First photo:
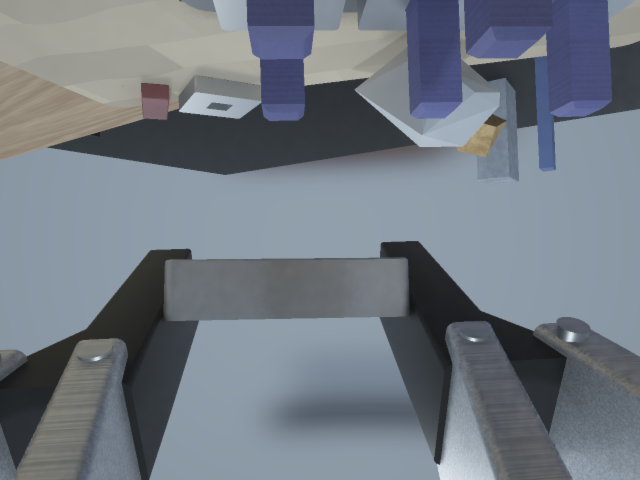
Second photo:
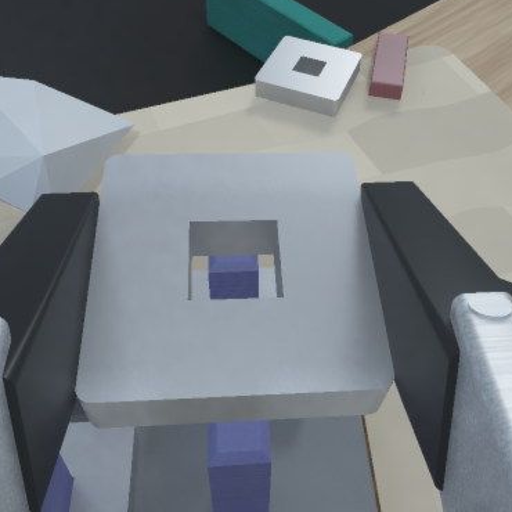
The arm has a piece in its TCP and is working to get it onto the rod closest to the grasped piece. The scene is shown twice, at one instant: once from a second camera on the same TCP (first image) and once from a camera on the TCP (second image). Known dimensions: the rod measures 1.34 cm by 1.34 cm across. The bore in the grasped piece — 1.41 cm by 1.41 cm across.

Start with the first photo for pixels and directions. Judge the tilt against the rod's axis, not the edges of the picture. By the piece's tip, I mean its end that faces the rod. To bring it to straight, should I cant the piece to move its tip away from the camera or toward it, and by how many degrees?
Tip toward the camera, 6°

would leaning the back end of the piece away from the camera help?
yes

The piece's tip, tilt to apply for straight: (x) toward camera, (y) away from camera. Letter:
x

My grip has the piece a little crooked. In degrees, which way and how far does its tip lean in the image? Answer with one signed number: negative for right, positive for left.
-2°

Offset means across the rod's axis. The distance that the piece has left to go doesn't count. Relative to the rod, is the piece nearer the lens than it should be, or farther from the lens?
Farther

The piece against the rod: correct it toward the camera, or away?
toward the camera
